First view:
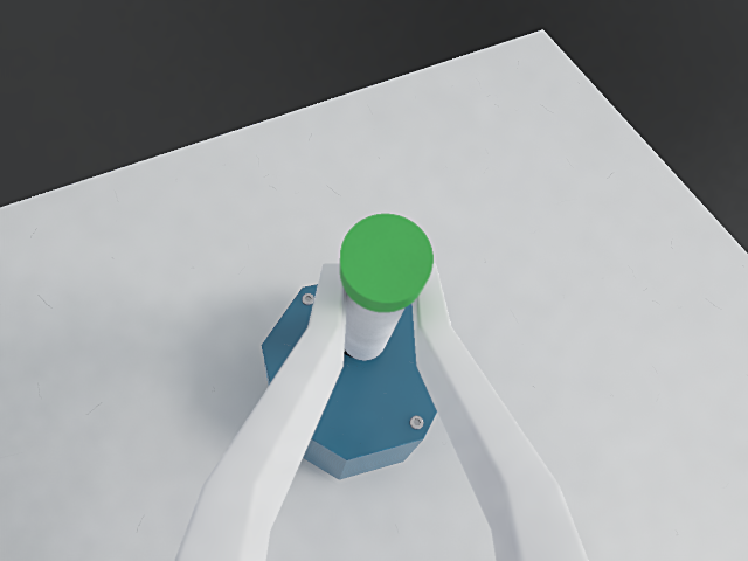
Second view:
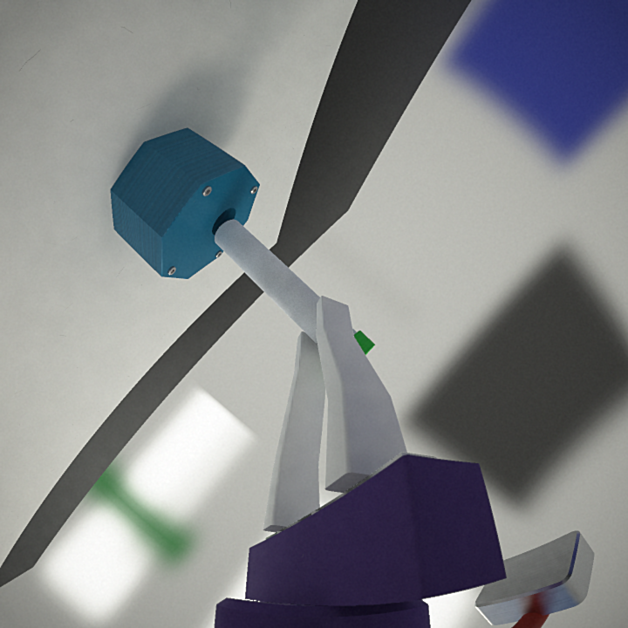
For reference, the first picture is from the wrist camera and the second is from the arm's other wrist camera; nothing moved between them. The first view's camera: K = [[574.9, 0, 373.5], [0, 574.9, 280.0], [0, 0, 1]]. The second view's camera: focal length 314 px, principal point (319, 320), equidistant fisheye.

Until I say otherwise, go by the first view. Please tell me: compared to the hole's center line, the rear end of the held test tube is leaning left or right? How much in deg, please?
0°
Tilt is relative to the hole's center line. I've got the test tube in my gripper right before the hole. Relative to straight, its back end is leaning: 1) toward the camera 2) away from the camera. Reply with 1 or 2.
1
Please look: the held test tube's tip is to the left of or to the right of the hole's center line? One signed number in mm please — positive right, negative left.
3.4
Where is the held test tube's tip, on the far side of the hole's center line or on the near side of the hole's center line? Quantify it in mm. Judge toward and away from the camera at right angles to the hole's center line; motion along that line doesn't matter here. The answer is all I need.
3.6 mm to the near side
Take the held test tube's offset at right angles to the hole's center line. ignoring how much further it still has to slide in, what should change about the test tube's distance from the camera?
make it farther
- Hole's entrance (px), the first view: (357, 335)
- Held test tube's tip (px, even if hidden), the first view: (364, 338)
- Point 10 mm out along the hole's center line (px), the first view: (359, 327)
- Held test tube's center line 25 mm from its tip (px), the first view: (366, 328)
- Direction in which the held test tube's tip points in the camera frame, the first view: [-0.07, 0.27, 0.96]
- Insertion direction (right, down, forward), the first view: [-0.11, 0.46, 0.88]
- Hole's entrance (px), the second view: (224, 221)
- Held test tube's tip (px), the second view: (226, 231)
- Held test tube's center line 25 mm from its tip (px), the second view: (248, 252)
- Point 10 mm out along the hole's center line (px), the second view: (233, 229)
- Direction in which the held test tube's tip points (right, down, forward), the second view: [-0.71, -0.68, 0.20]
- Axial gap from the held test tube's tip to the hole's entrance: 7.2 mm
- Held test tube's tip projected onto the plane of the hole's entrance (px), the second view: (219, 225)
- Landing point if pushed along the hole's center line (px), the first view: (362, 343)
